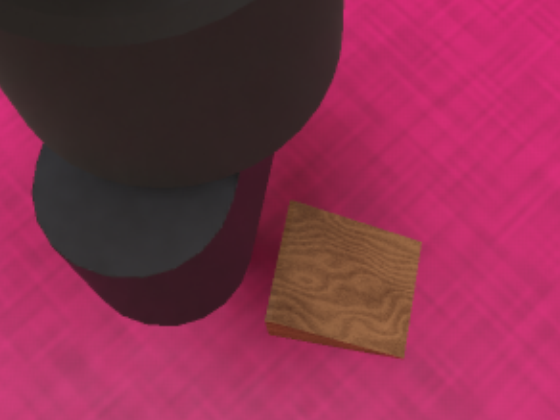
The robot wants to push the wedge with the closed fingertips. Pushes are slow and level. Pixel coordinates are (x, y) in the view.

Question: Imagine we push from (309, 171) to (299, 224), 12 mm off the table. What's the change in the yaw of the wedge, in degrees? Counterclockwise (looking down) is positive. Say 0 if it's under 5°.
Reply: 11
